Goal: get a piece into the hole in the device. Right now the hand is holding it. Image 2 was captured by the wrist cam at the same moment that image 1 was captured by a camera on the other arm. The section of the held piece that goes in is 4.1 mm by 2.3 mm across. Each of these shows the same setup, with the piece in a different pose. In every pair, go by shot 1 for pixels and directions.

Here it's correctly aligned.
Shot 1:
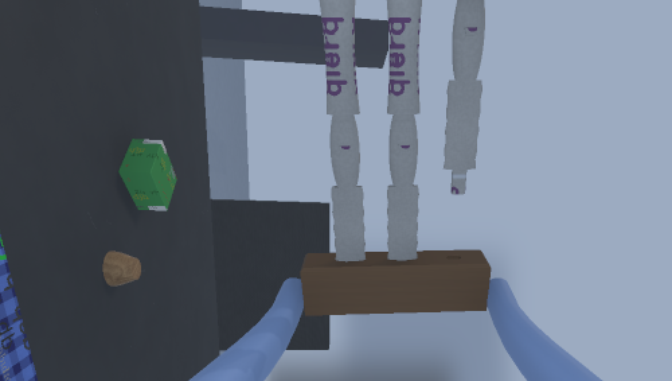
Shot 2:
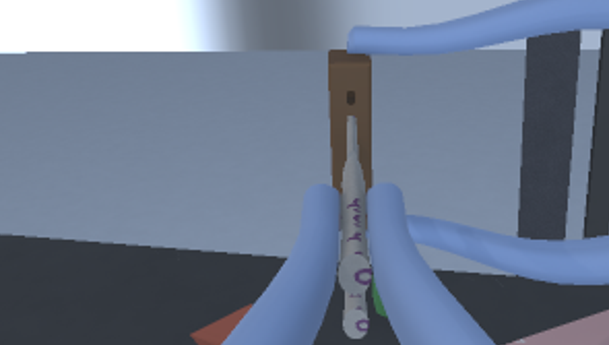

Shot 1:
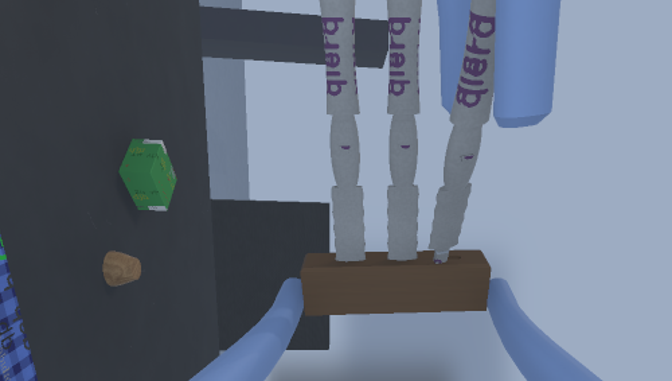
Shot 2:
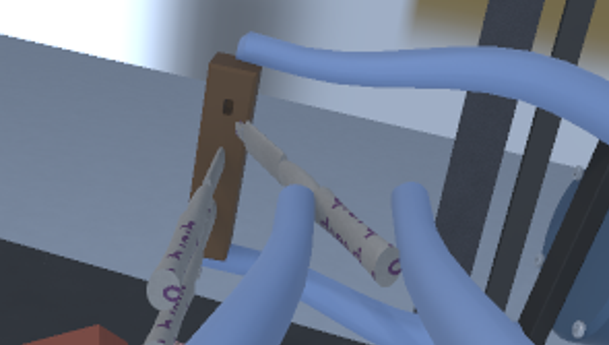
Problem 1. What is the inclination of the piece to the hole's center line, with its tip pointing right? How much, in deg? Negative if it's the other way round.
-5.9

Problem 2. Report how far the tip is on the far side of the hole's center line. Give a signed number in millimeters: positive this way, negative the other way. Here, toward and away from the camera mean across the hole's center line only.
-4.6

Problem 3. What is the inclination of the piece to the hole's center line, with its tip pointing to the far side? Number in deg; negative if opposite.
27.7

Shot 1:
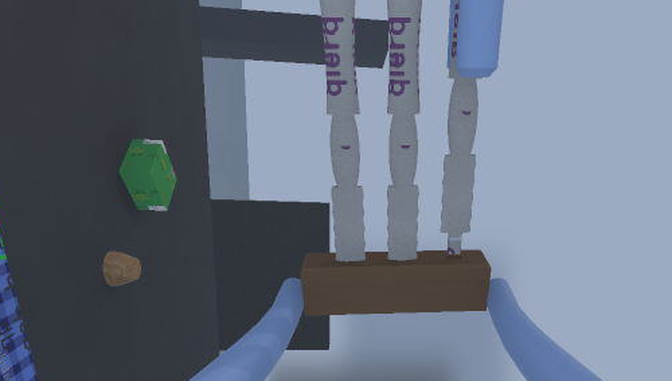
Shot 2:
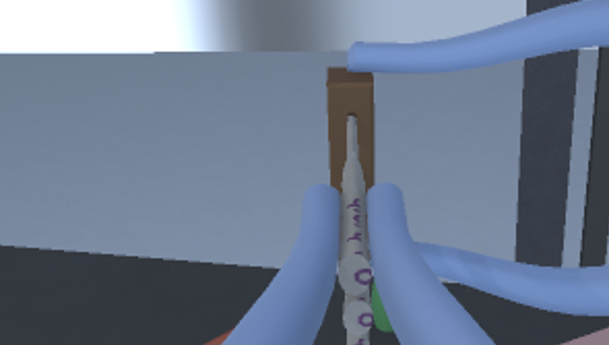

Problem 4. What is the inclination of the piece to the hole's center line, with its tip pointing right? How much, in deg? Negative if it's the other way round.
0.0

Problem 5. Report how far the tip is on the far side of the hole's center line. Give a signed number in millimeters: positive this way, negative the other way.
0.1

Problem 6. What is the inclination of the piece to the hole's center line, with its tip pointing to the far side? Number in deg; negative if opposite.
-0.3
